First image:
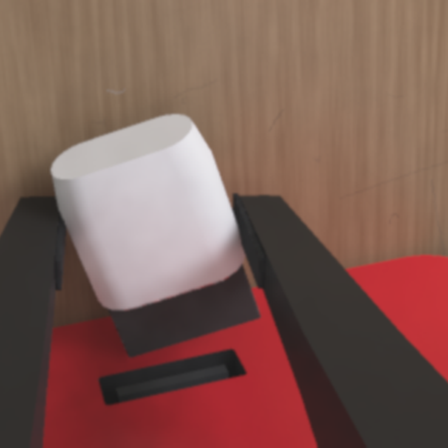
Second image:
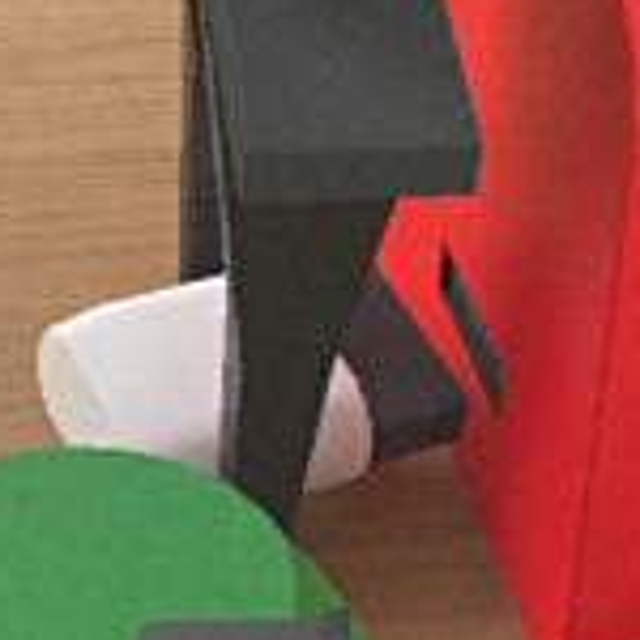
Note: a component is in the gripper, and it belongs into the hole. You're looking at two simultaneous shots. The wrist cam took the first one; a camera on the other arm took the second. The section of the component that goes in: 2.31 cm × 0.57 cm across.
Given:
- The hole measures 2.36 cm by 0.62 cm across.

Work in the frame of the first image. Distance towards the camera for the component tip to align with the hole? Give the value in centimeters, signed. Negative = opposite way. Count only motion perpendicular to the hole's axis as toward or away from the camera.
0.6
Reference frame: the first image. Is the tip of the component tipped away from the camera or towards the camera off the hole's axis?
away
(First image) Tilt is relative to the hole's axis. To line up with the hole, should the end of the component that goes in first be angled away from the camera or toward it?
toward
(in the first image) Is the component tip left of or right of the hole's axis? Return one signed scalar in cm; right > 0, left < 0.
0.4
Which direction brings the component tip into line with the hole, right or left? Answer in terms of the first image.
left
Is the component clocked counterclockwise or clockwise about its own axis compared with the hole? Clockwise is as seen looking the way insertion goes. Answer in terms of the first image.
clockwise
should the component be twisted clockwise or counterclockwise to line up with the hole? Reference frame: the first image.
counterclockwise
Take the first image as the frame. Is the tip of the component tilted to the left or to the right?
The tip is tilted to the right.
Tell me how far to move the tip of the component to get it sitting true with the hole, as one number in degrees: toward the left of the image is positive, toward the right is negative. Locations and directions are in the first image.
15.1°
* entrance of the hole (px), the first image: (172, 375)
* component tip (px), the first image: (192, 326)
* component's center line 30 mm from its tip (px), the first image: (134, 179)
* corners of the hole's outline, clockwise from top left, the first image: (97, 377), (233, 347), (248, 374), (105, 406)
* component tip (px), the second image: (412, 341)
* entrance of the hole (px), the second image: (470, 328)
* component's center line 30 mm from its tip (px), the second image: (146, 414)
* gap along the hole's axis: 0.4 cm
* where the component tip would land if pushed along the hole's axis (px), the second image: (452, 338)
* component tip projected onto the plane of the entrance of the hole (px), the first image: (193, 348)
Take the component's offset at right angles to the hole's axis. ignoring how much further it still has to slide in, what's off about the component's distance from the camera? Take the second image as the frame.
it's too far
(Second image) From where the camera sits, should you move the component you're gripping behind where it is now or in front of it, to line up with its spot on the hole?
In front
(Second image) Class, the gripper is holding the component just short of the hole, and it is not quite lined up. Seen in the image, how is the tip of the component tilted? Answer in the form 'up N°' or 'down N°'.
up 8.8°
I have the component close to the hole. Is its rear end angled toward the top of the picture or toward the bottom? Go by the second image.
Bottom
